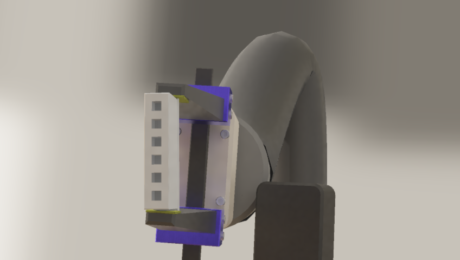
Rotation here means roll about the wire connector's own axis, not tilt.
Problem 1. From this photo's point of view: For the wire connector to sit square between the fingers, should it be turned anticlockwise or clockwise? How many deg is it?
4° clockwise
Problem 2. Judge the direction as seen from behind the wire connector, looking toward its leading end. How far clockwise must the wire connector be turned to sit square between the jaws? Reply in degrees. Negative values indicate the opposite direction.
-4
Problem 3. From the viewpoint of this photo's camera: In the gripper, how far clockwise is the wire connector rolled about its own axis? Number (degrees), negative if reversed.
-4
